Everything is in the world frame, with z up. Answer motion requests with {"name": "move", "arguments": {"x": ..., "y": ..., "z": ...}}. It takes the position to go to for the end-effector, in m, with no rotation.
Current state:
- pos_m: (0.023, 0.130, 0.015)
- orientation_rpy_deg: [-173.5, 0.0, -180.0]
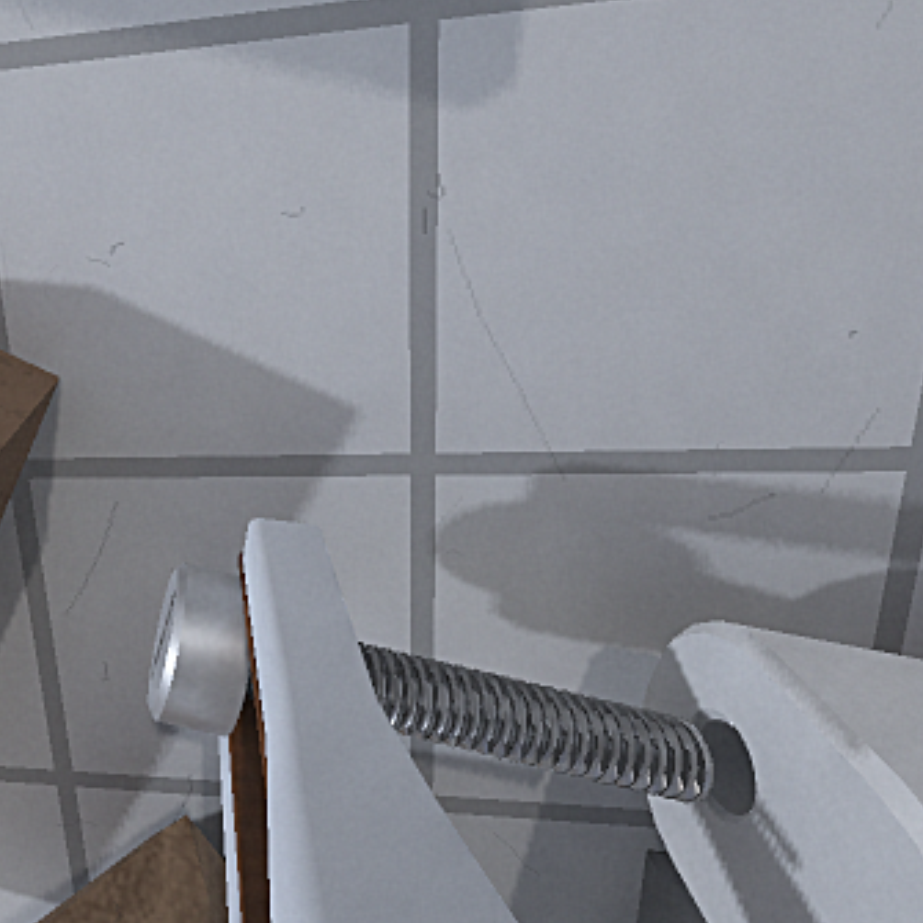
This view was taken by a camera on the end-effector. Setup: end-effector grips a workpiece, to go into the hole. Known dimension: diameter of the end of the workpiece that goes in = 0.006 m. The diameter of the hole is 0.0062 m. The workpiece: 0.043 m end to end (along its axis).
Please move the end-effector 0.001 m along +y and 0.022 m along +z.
{"name": "move", "arguments": {"x": 0.023, "y": 0.131, "z": 0.037}}
